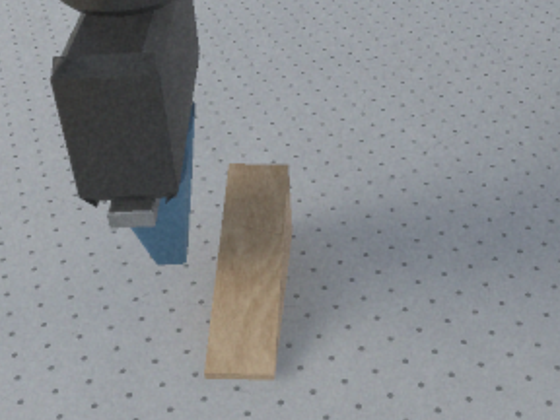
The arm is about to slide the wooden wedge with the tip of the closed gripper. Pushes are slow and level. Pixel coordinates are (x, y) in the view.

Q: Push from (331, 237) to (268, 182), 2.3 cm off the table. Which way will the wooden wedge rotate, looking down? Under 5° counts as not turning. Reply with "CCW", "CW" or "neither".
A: CCW
